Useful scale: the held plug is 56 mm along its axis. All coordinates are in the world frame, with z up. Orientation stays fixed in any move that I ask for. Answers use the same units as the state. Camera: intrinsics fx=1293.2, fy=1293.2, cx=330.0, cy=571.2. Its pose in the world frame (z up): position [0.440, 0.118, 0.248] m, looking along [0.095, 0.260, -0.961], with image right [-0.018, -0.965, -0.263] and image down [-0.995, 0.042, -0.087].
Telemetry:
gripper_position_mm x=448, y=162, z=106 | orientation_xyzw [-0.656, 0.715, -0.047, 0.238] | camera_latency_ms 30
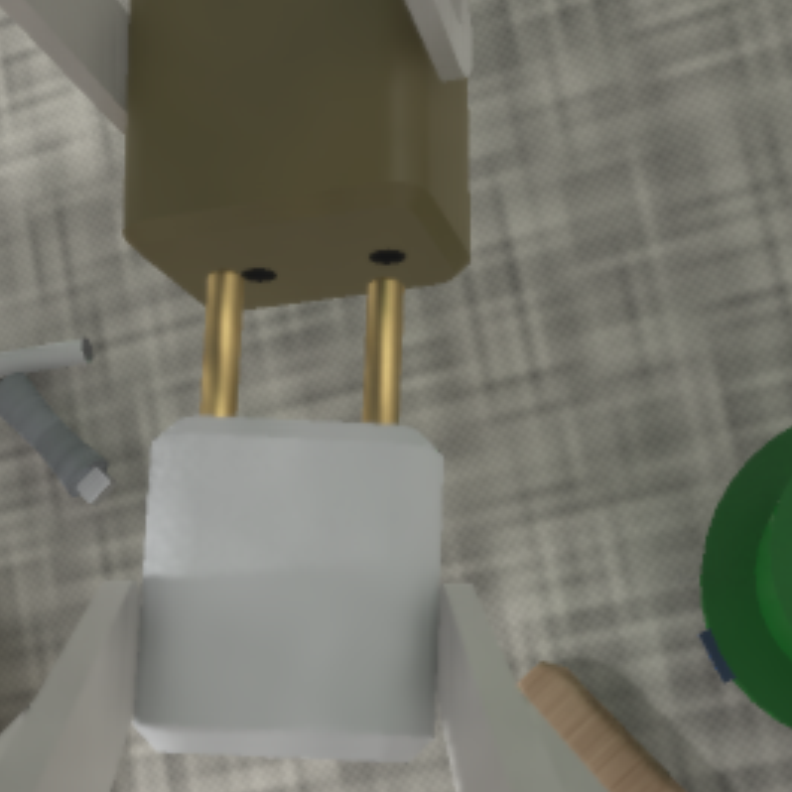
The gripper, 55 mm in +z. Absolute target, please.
x=448, y=162, z=161

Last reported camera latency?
30 ms
